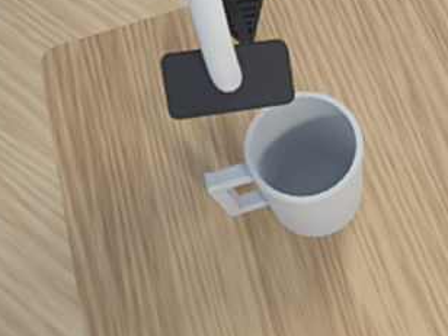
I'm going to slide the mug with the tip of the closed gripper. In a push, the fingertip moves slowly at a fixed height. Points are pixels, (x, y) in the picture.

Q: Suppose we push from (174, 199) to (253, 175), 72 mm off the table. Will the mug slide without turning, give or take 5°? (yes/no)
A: yes

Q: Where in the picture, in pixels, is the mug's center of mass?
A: (301, 175)

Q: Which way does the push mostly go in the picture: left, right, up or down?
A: right
